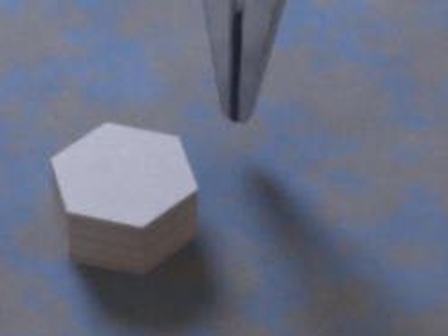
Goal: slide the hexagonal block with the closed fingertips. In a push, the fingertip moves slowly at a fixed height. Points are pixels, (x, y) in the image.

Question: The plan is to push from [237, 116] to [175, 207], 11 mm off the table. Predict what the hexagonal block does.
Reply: It slides, and turns clockwise by about 25° (seen from above).
